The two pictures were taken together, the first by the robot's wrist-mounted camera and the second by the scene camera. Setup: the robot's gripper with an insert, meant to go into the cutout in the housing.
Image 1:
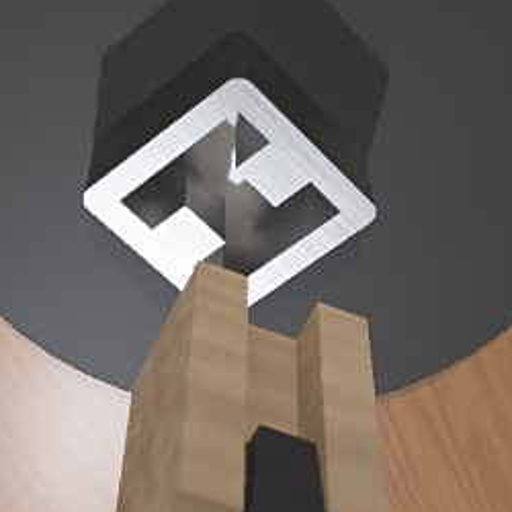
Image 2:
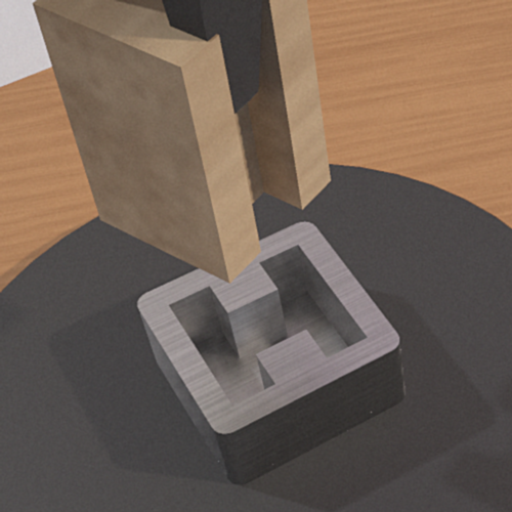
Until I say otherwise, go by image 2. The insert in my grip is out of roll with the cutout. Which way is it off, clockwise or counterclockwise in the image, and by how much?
Counterclockwise, by 26°.
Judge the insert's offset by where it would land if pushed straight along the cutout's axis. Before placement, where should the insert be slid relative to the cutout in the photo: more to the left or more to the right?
It should be slid more to the right.
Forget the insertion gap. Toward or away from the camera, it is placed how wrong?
Too much toward the camera
